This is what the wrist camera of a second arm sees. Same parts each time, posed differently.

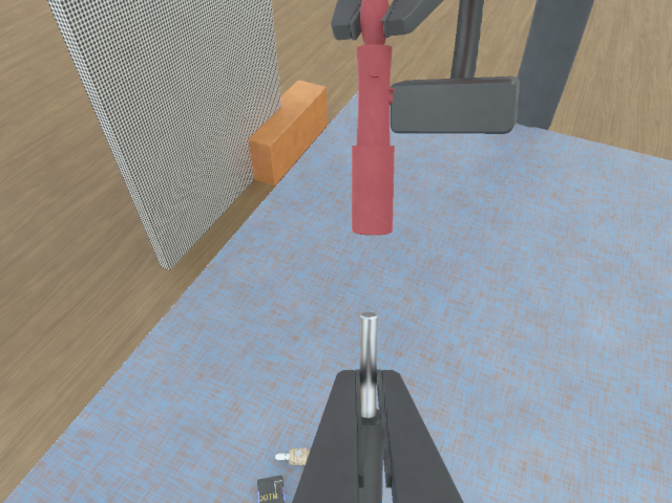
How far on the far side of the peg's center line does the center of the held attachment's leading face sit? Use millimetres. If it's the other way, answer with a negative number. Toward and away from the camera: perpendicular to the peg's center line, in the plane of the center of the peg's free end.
1.7
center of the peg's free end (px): (368, 314)

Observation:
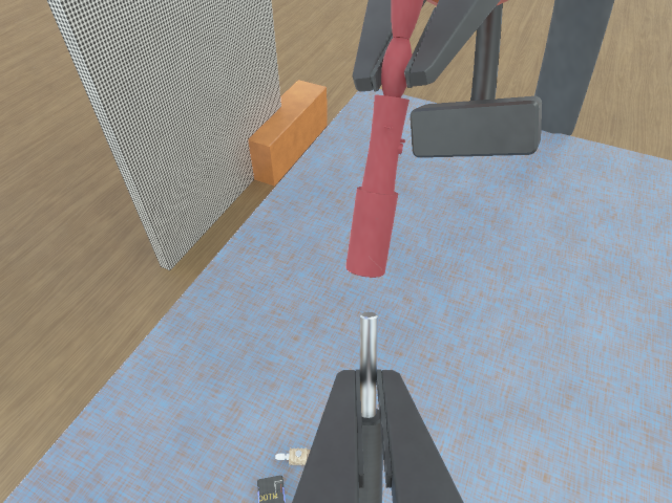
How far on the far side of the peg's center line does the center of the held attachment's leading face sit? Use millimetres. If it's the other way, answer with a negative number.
3.1
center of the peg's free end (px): (368, 314)

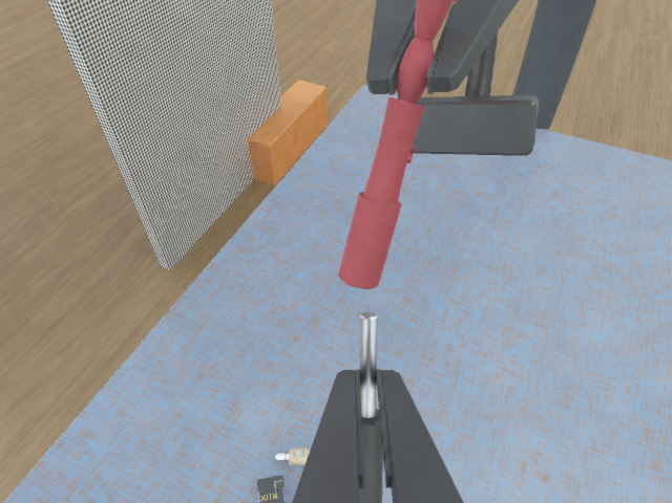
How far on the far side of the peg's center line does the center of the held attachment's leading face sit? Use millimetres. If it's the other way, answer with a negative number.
-4.0
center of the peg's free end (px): (368, 314)

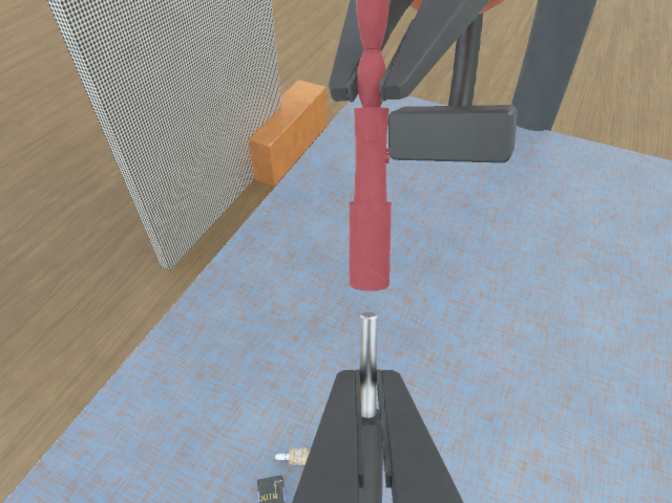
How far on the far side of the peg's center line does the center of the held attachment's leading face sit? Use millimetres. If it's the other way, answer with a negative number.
0.0
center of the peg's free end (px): (368, 314)

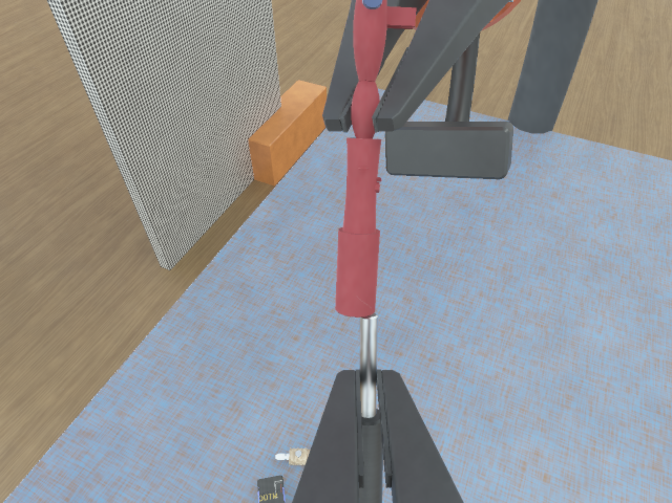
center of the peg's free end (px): (368, 314)

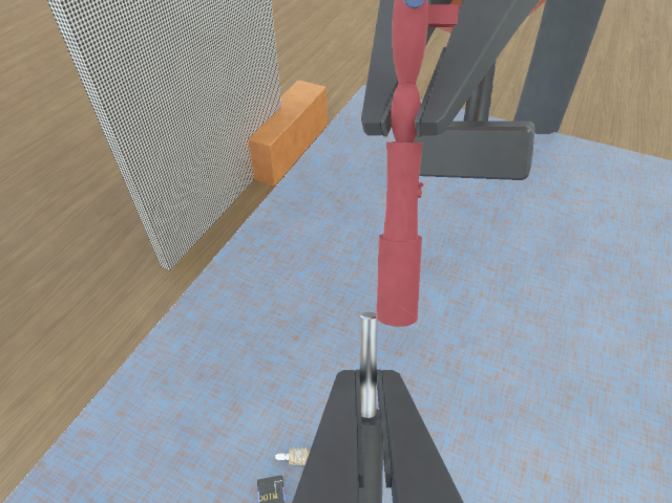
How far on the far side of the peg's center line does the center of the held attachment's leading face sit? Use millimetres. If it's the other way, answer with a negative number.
-3.3
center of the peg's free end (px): (368, 314)

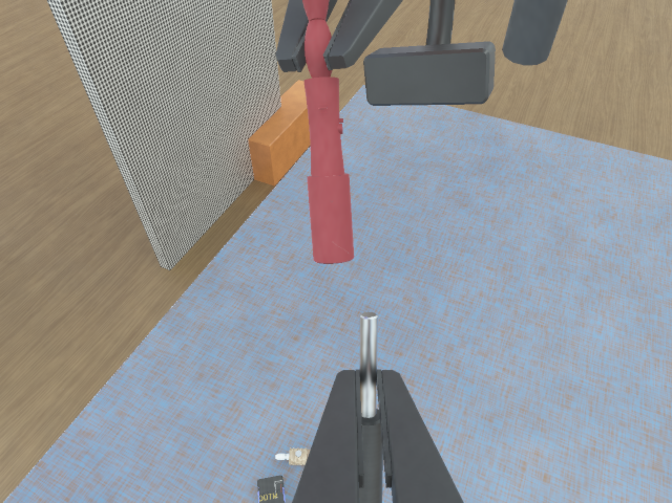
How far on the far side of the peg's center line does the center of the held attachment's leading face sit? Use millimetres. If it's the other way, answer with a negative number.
0.4
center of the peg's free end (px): (368, 314)

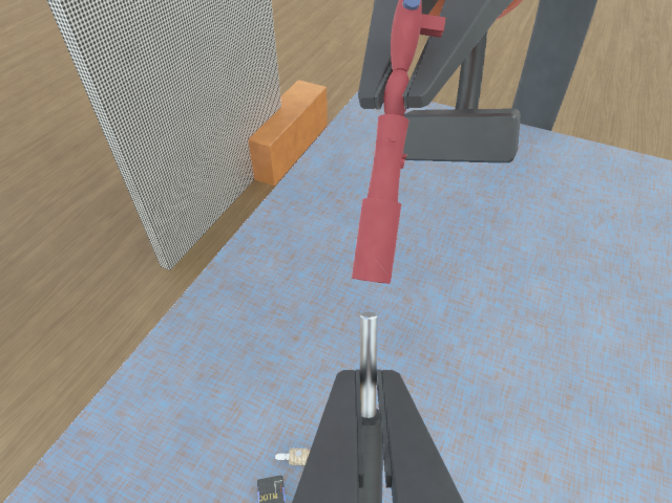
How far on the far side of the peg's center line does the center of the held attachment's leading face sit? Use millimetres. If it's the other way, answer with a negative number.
4.0
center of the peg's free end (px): (368, 314)
